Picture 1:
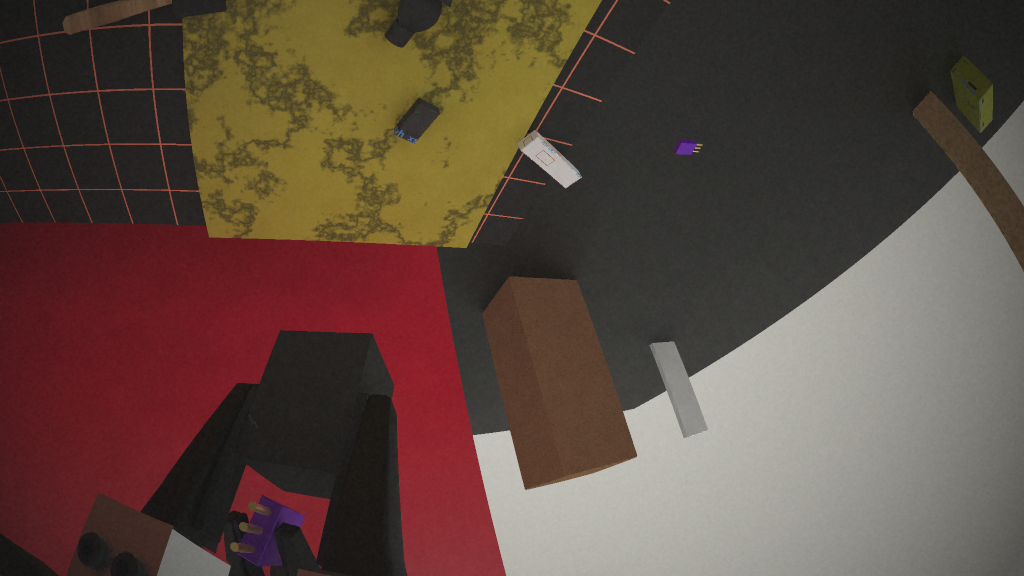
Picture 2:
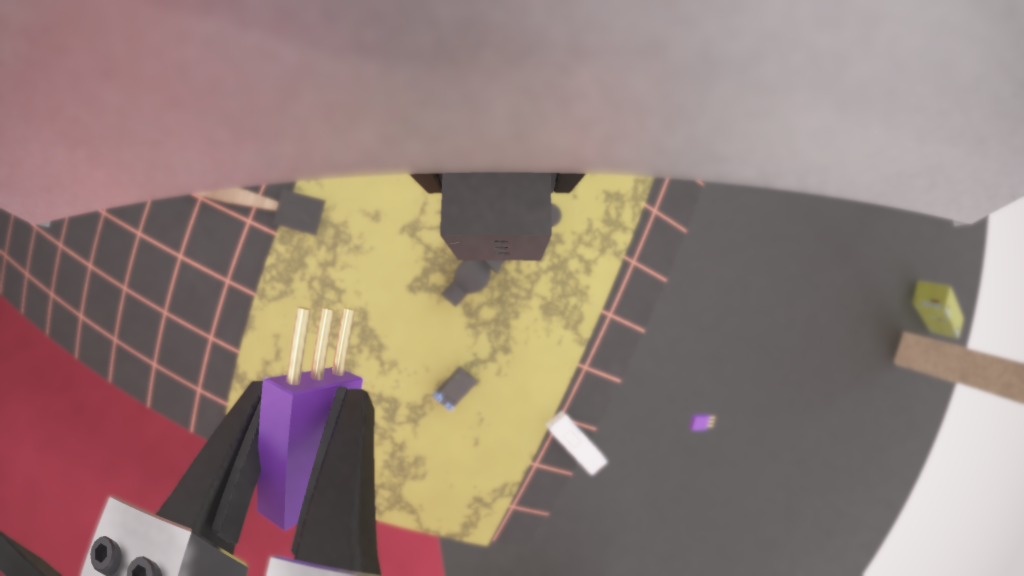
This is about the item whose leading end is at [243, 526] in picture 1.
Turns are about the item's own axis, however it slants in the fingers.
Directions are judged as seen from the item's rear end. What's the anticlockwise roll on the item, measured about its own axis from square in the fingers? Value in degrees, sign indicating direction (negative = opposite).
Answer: 16
